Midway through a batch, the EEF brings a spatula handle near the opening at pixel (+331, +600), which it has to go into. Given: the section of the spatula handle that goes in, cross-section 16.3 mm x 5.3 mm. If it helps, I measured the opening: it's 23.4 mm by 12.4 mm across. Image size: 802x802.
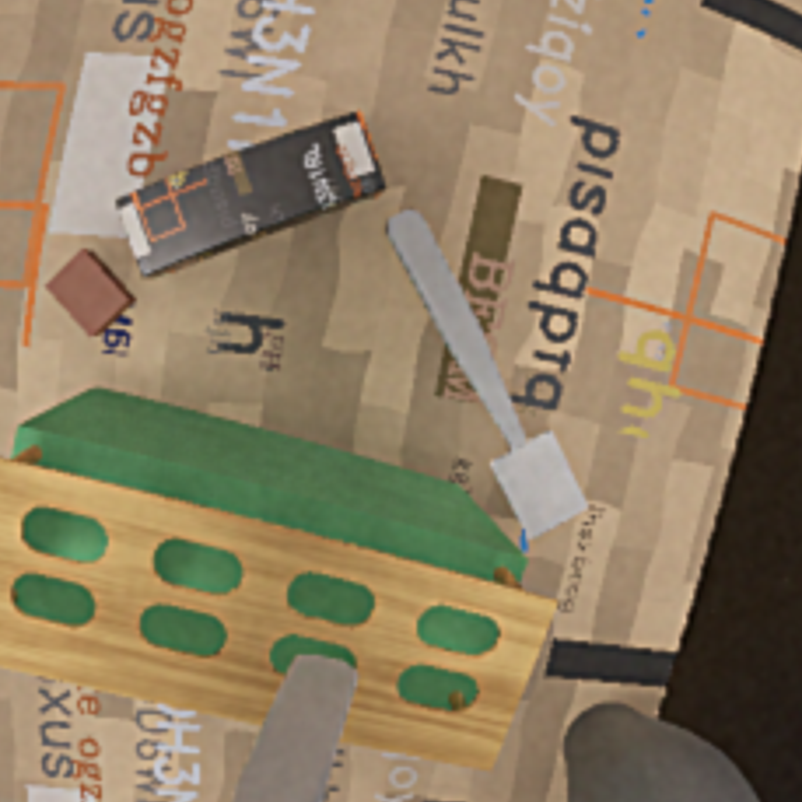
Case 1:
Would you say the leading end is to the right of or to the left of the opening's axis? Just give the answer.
Left
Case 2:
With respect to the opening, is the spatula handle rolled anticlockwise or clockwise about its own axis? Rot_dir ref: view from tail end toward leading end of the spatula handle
Anticlockwise
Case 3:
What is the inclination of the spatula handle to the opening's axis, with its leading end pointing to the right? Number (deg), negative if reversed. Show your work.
Leading end at [327, 663]
50 mm back along its center line: [284, 777]
If it were straight, that would be at [345, 774]
The difference has a component of 60.5 px to the left
At about 5.28 px/mm, that's 60.5 / 5.28 = 11.5 mm
Its tail end leans asin(11.5 / 50) = 13° that way, so its leading end points to the right
Answer: 13
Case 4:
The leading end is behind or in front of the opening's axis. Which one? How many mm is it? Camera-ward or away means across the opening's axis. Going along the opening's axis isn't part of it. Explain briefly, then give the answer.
Leading end at [327, 663], opening at [331, 600]
Gap along the axis ≈ 16.1 mm
Pushed straight in, it lands at [324, 637]
Its miss has a component of 35.9 px away from the viewer
Scale that way ≈ 3.64 px/mm
Offset = 35.9 / 3.64 = 9.9 mm
Answer: Behind, 9.9 mm
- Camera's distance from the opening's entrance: 21.2 cm
